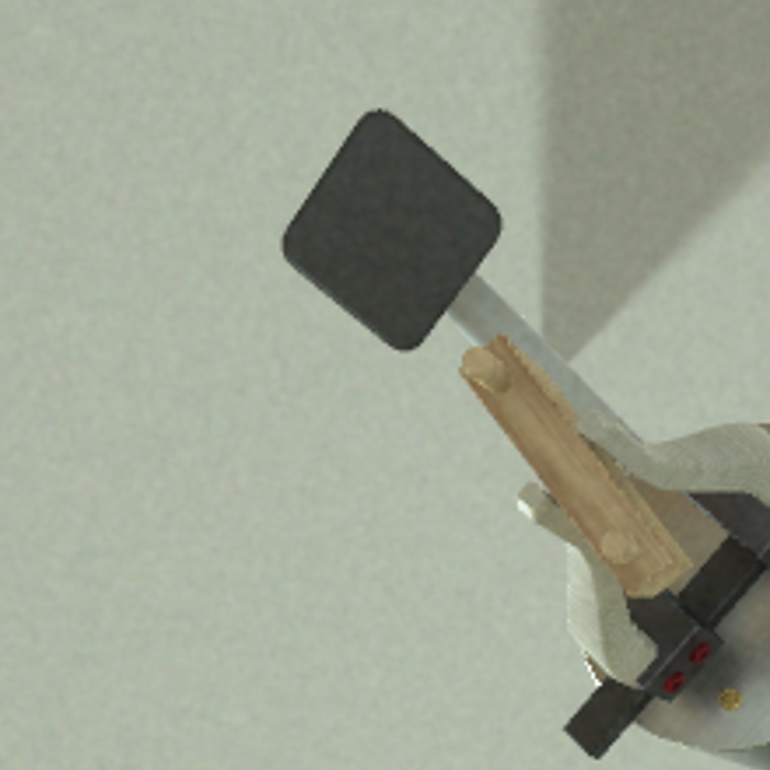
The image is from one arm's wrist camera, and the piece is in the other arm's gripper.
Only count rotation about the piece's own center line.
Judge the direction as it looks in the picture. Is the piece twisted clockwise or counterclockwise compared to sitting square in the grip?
clockwise

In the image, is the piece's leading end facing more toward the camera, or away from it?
toward
